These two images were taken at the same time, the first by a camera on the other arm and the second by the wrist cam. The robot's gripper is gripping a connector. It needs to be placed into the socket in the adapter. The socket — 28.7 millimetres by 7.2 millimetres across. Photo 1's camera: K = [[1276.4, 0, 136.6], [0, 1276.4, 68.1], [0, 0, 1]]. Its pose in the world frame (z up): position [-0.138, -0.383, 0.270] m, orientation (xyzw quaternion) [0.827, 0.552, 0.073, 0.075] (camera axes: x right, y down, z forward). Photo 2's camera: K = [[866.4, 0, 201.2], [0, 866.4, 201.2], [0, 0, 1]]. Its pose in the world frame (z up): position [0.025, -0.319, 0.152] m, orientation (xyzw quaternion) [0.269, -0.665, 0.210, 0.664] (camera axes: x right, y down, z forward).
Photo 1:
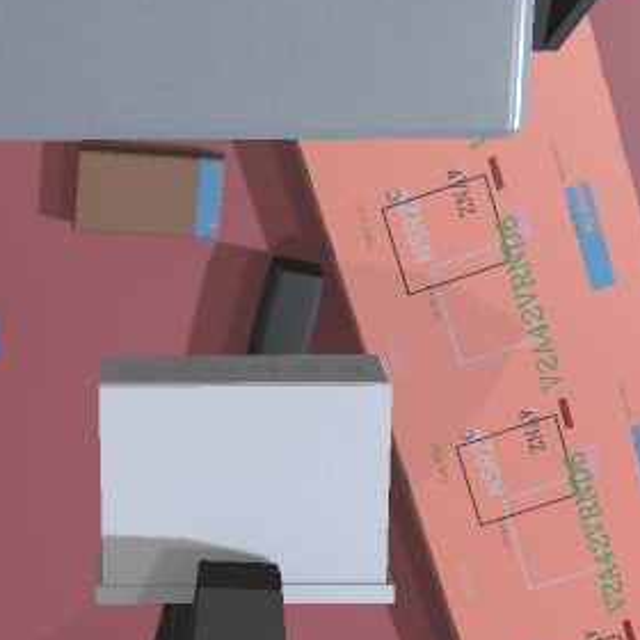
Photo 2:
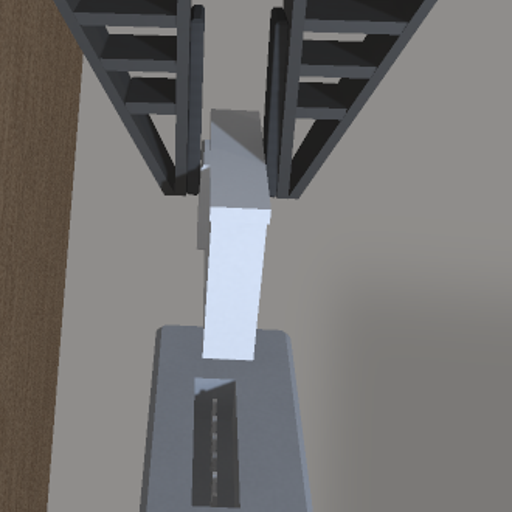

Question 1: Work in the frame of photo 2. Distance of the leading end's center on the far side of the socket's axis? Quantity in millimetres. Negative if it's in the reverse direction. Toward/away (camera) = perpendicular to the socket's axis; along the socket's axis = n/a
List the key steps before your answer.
Photo 2: leading end at x=226, y=298, socket at x=215, y=437
Photo 1: leading end at x=242, y=368, socket at x=245, y=101
Let g be the gap along the axis, d the offset away from photo 2's camera, and s the offset to the right in photo 2
s ≈ 0.0 mm
In photo 2 it looks 19.6 mm out along the axis: 0.72 g + 0.69 d = 19.6
In photo 1 it looks 0.0 mm across the axis (right is positive): -0.99 d + 0.13 s = 0.0
Solving: g = 27.2 mm, d = 0.0 mm
Final answer: 0.0

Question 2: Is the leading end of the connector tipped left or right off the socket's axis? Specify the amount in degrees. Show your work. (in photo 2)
Leading end at x=226, y=298
20 mm back along its center line: x=235, y=177
If it were straight, that would be at x=235, y=177
The difference has a component of 0.0 px right
At about 7.4 px/mm, that's 0.0 / 7.4 = 0.0 mm
Its tail end leans asin(0.0 / 20) = 0° that way
Final answer: 0 degrees

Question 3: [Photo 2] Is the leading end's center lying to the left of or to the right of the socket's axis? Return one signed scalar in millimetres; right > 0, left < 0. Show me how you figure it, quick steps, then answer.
Leading end at x=226, y=298, socket at x=215, y=437
Gap along the axis ≈ 27.1 mm
Pushed straight in, it lands at x=215, y=437
Its miss has a component of 0.1 px left
Scale that way ≈ 6.21 px/mm
Offset = 0.1 / 6.21 = 0.0 mm
Final answer: 0.0
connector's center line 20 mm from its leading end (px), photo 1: x=242, y=550
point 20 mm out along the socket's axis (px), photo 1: x=243, y=301
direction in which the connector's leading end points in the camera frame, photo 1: [-0.01, -0.98, -0.21]
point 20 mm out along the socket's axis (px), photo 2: x=223, y=337
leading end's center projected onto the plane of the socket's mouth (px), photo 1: x=245, y=101
